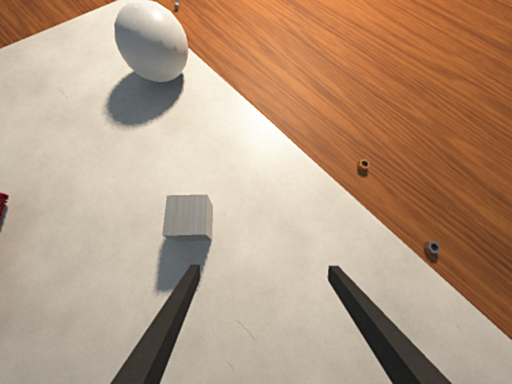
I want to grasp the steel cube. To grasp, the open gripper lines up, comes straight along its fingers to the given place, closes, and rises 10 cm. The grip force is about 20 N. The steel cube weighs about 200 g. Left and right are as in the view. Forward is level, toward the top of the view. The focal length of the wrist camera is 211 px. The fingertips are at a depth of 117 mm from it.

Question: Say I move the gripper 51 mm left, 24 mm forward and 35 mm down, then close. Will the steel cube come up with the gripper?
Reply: Yes.

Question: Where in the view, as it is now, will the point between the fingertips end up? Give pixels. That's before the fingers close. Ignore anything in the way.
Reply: [192, 236]

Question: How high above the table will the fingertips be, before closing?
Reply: 20 mm
